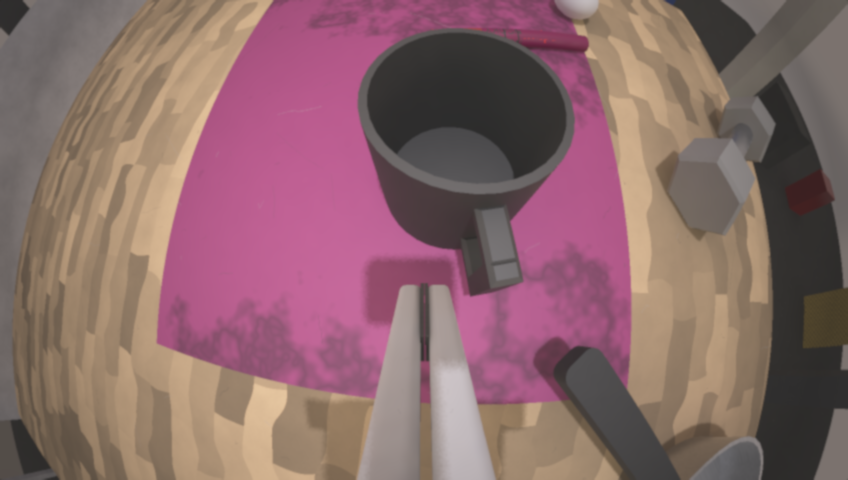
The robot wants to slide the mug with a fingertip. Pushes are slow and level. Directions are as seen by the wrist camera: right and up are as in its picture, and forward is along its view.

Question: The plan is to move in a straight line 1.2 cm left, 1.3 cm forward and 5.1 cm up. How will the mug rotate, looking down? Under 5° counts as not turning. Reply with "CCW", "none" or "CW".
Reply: CW
